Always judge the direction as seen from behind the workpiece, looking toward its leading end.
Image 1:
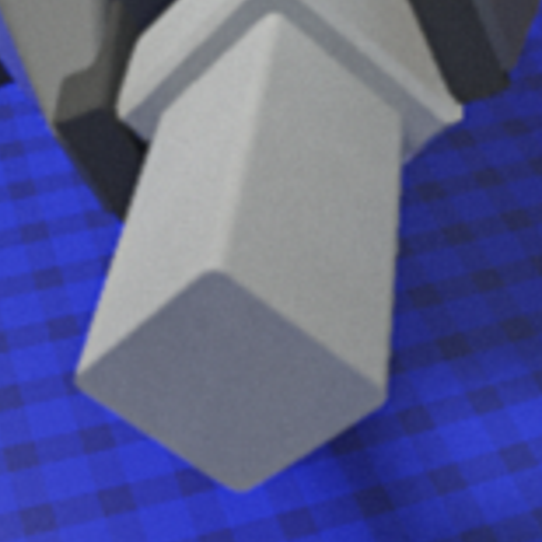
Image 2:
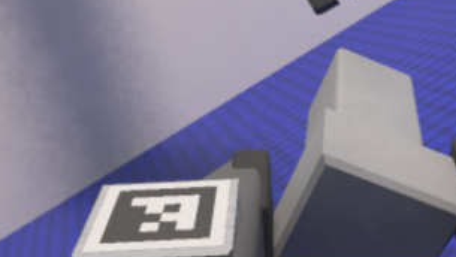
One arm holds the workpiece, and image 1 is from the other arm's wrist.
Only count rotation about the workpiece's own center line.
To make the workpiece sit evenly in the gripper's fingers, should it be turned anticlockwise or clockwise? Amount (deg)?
24° anticlockwise
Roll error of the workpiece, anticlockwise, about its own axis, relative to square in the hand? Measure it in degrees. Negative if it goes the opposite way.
-24
